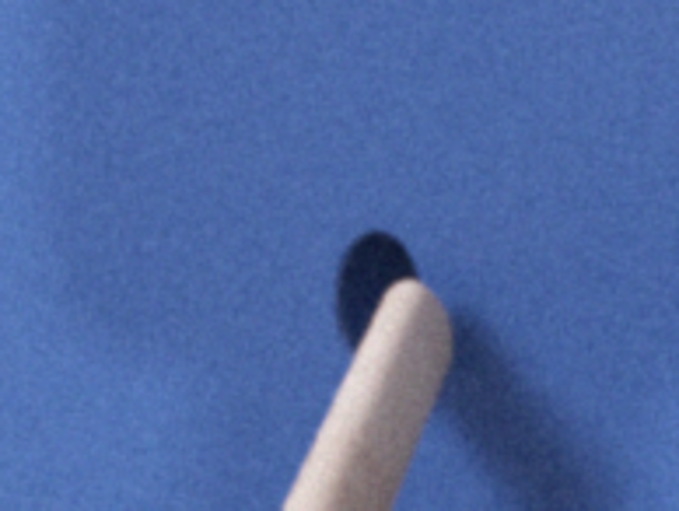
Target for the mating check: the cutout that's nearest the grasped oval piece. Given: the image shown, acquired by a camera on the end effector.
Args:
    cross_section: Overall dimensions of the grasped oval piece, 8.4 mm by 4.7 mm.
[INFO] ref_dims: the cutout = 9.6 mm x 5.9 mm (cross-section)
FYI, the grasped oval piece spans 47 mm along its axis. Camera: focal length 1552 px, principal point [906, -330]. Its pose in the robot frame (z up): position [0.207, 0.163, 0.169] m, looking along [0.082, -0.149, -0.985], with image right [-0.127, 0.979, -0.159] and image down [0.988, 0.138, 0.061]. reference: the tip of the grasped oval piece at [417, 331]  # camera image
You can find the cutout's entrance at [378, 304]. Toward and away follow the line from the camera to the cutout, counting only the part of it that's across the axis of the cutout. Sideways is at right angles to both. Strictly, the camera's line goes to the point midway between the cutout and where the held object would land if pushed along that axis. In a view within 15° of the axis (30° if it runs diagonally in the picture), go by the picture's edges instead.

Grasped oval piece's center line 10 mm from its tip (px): [366, 448]
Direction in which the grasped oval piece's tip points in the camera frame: [0.00, -0.29, 0.96]
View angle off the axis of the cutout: 36.8 degrees
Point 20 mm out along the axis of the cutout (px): [194, 476]
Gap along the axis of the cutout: 1 mm
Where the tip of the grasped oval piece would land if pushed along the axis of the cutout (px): [425, 323]
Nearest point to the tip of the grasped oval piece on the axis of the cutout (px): [371, 311]
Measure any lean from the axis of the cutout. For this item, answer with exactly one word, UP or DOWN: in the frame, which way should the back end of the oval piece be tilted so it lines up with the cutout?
UP
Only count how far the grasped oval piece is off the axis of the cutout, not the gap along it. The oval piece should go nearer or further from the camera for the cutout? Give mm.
Further, 2 mm.
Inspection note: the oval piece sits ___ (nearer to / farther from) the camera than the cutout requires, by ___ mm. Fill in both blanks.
Nearer to, 2 mm
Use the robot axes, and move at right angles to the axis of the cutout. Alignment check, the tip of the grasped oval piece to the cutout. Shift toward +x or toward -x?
-x
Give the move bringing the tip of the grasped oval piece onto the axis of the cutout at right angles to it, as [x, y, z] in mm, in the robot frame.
[-0.7, -3.4, 0.0]
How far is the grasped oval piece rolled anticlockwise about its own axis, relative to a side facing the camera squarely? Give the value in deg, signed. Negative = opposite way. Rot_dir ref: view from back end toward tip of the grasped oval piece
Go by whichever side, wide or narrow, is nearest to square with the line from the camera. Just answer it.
24.4
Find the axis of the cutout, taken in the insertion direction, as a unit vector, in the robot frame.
[0.00, 0.00, -1.00]
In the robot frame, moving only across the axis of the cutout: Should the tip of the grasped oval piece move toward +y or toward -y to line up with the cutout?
-y
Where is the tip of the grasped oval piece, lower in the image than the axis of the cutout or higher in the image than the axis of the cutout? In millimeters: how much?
3 mm lower
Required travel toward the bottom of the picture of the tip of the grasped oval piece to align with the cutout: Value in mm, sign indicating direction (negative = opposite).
-3
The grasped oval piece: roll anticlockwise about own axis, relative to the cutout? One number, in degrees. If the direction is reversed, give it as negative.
0.0
